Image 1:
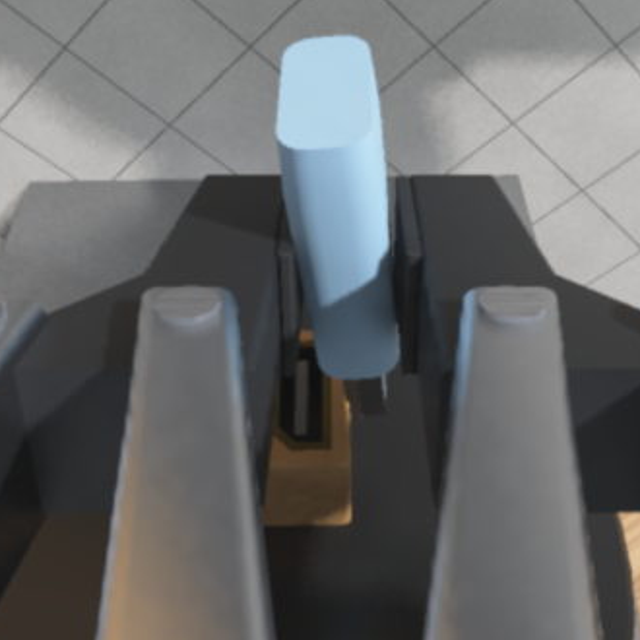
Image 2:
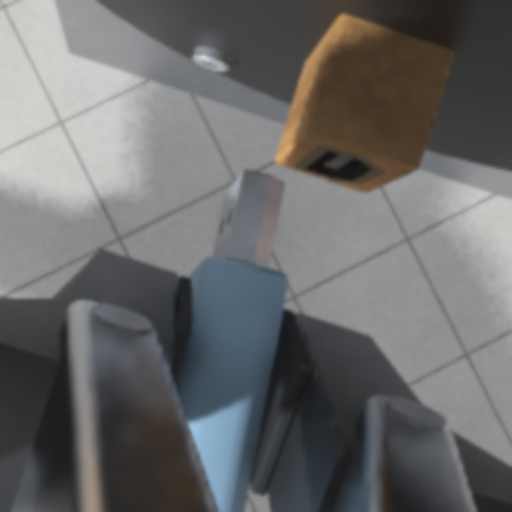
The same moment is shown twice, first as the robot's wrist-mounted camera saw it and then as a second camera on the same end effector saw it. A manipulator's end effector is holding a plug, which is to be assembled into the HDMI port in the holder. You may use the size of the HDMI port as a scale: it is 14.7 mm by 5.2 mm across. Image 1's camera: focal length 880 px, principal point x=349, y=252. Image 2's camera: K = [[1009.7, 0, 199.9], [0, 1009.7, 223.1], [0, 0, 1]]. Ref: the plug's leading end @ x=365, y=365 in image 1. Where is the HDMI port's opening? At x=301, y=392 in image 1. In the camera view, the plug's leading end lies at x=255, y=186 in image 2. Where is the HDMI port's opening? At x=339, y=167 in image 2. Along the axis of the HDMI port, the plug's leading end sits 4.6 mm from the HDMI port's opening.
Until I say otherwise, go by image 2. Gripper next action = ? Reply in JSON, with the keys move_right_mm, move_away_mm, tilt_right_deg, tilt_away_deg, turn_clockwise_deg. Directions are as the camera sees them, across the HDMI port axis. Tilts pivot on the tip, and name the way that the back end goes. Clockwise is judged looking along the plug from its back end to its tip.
{"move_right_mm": 7.6, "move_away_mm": 0.9, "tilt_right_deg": -6, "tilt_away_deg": 4, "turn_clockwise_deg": -1}
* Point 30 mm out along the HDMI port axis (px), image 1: x=289, y=194
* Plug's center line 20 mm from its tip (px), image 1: x=348, y=247
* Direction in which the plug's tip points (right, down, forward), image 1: [0.10, 0.68, 0.72]
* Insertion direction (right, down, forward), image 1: [0.00, 0.75, 0.67]
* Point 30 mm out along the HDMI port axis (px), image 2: x=251, y=448
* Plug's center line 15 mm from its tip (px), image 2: x=226, y=330
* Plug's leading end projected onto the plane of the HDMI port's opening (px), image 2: x=268, y=144
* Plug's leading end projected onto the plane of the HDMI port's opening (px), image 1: x=365, y=391
